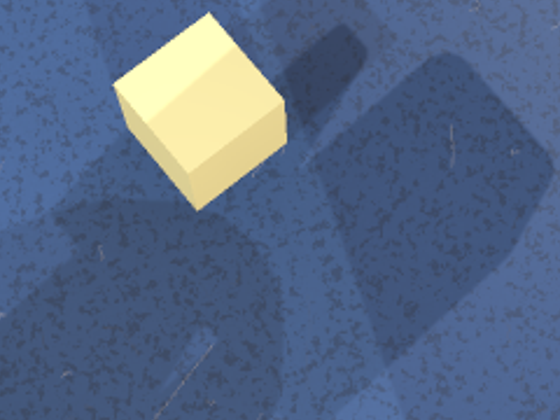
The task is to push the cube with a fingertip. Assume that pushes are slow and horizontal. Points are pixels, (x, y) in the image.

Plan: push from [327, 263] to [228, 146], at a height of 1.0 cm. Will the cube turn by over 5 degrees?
No
